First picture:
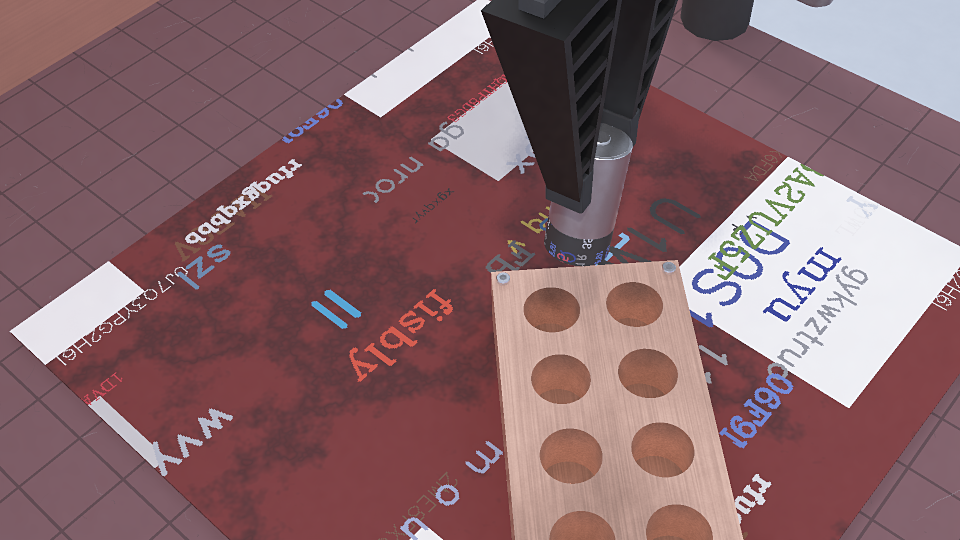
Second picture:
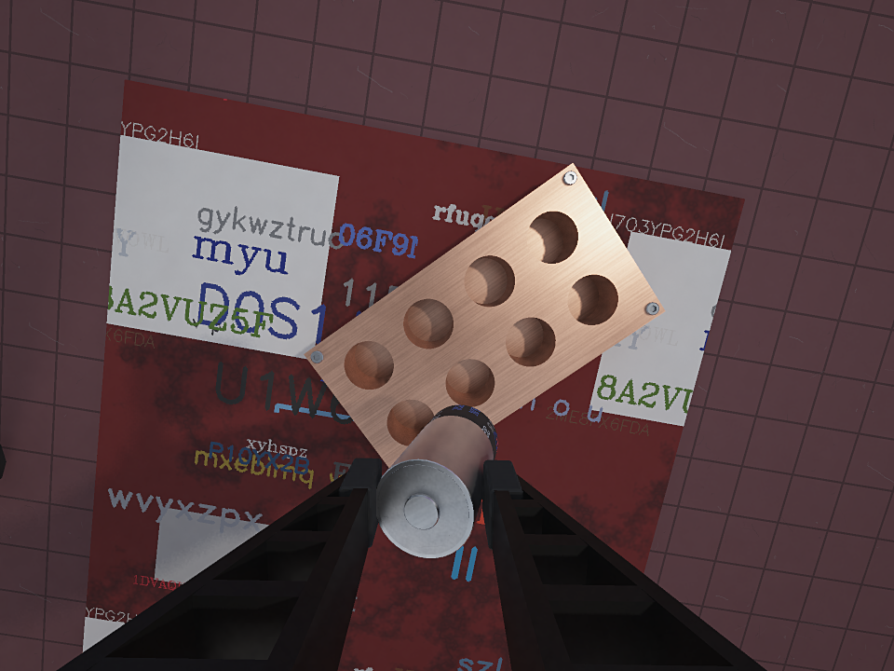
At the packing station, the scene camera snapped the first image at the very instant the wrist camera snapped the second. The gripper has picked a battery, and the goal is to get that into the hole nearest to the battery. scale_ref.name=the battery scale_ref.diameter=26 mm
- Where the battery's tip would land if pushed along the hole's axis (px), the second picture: (455, 384)
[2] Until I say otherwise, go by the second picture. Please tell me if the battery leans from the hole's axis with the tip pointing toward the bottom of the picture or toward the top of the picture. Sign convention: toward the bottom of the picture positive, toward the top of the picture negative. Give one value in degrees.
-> 0
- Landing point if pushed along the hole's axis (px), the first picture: (568, 365)
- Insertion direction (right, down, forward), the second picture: [0.00, -0.14, 0.99]
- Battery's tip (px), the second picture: (461, 439)
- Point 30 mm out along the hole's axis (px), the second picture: (474, 398)
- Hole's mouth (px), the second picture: (470, 383)
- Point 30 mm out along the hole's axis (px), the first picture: (563, 339)
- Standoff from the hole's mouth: 83.3 mm
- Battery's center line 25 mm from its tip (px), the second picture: (445, 468)
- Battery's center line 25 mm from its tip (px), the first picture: (586, 194)
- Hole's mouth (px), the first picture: (560, 378)
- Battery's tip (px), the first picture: (576, 246)
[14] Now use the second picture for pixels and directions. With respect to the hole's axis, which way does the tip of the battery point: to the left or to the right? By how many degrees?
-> 14° right
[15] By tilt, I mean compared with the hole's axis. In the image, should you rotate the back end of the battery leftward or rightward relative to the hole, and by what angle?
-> Rightward, 14°
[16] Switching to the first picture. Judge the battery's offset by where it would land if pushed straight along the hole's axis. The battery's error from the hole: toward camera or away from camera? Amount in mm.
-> Away from camera, 7.5 mm.
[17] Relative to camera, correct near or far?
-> Near
